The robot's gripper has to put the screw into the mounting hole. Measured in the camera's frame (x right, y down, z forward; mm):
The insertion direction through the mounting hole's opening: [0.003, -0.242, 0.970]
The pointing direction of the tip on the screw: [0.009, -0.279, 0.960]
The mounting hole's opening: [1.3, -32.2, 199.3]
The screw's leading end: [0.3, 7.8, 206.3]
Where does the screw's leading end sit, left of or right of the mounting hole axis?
Left

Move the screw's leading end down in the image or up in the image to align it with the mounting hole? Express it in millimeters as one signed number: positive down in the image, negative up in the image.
-40

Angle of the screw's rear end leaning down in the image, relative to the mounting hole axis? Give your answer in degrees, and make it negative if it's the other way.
+2
